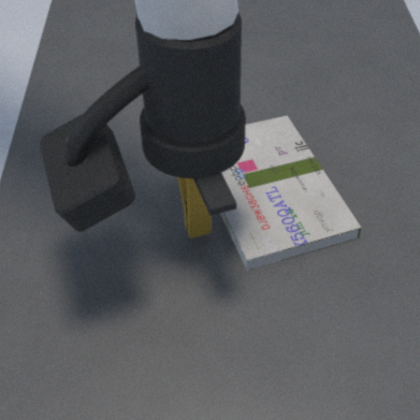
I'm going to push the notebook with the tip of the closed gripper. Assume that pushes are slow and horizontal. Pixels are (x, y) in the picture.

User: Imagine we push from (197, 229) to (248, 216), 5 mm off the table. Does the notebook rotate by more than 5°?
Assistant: Yes.

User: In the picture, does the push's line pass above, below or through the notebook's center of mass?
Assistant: Below it

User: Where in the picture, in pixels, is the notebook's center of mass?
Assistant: (269, 185)
